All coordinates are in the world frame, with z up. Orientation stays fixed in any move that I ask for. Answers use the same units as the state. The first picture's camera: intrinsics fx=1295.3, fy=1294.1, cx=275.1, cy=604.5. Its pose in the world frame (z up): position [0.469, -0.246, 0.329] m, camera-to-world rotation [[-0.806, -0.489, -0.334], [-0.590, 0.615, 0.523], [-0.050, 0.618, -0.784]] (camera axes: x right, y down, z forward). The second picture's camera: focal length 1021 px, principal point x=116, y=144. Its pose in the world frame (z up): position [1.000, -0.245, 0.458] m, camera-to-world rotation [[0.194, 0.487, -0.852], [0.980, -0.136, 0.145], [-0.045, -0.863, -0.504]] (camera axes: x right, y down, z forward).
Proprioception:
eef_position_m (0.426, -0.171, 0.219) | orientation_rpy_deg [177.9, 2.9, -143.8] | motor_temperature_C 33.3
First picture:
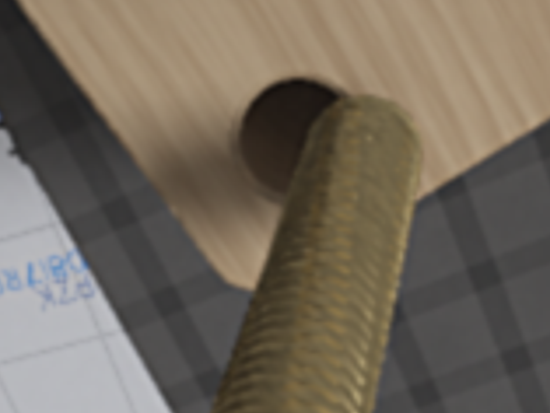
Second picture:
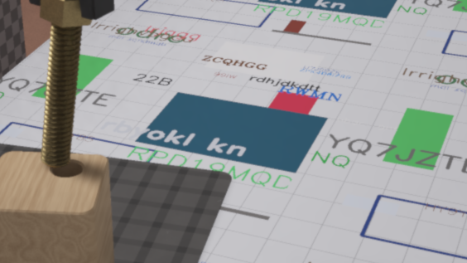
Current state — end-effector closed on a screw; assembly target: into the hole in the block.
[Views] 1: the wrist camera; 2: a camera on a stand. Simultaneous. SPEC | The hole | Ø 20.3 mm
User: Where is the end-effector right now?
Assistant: (0.426, -0.171, 0.219)

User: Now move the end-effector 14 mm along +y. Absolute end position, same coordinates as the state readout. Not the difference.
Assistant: (0.426, -0.157, 0.219)
